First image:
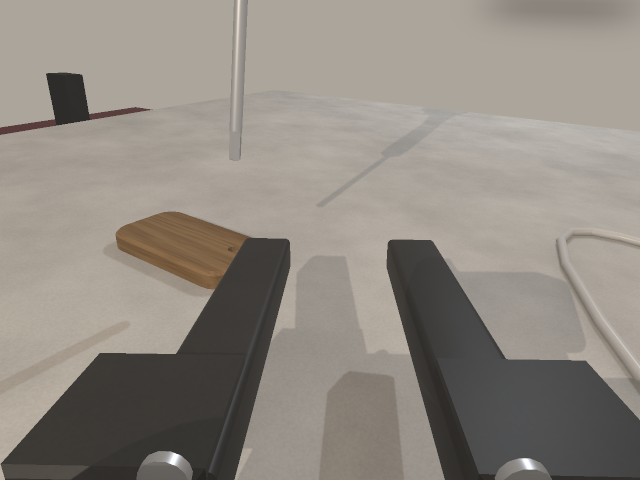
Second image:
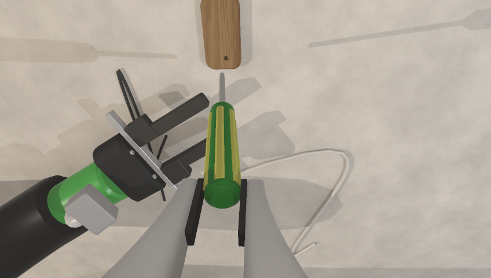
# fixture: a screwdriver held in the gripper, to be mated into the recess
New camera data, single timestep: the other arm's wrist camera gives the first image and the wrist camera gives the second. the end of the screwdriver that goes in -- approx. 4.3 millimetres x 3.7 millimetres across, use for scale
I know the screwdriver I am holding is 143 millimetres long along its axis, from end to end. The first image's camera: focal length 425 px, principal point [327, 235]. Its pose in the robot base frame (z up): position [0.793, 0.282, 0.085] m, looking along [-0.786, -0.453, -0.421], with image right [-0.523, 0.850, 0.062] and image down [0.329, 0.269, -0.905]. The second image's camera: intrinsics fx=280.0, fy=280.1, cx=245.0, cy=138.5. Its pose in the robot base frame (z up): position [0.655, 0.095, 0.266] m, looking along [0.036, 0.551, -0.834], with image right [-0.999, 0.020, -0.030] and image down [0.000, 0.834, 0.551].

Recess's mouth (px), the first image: [233, 249]
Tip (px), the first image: [234, 159]
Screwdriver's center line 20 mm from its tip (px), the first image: [237, 101]
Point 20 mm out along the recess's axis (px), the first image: [231, 201]
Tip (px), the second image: [222, 74]
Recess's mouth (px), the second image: [226, 58]
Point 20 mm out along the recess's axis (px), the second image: [224, 65]
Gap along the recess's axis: 36.5 mm
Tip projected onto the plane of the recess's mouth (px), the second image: [226, 60]
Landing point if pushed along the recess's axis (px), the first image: [237, 250]

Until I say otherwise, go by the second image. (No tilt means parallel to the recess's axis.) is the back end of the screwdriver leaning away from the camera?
no

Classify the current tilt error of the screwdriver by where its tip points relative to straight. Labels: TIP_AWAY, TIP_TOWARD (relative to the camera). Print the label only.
TIP_AWAY

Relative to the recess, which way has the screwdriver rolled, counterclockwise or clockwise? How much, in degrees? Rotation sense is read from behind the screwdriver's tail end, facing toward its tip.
Can't tell exactly from this view: probably between 9° clockwise and 26° counterclockwise. I'd look again from closer, or from another side.

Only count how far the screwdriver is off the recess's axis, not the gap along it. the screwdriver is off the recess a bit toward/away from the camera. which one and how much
away, 2.2 mm

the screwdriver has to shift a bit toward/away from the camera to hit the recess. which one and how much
toward, 2.2 mm
